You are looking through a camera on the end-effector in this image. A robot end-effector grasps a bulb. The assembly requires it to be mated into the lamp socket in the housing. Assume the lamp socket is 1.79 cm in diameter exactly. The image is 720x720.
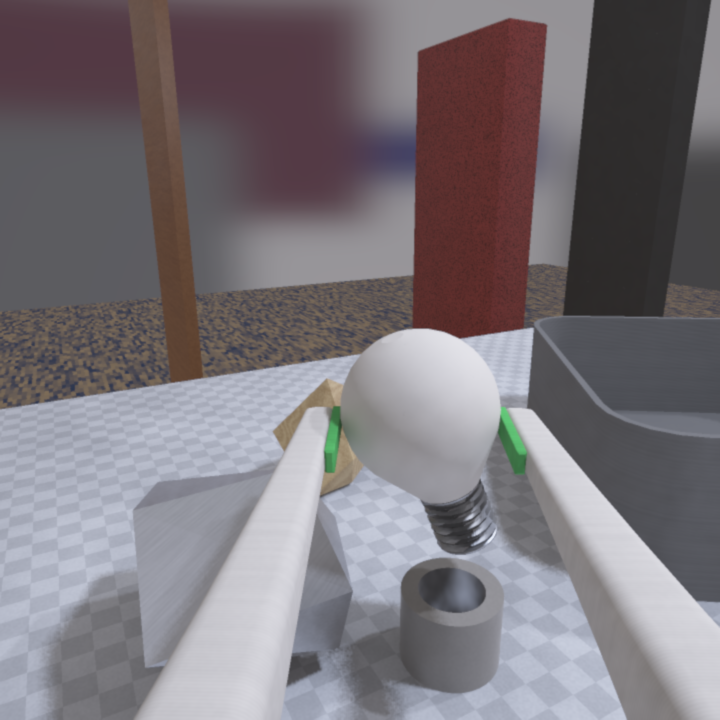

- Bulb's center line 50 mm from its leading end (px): x=404, y=369
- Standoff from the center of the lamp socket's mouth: 13.5 mm
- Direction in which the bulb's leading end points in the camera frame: [0.36, 0.88, 0.32]
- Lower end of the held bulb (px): x=467, y=534
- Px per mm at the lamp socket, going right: 3.8

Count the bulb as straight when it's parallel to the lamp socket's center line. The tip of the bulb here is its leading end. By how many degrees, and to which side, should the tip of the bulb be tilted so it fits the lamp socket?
20° to the left

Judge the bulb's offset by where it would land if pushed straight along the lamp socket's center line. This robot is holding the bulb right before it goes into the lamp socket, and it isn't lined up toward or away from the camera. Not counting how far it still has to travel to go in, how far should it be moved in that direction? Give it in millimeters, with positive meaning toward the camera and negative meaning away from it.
+5.4 mm

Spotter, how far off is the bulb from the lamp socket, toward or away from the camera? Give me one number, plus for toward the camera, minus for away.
-5.4 mm
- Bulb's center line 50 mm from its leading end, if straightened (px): x=477, y=354

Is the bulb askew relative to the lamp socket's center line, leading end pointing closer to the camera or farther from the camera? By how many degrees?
Farther, 6 degrees
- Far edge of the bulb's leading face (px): x=467, y=516
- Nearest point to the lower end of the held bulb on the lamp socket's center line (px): x=453, y=545
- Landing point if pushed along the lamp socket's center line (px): x=465, y=577
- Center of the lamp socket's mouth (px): x=451, y=589
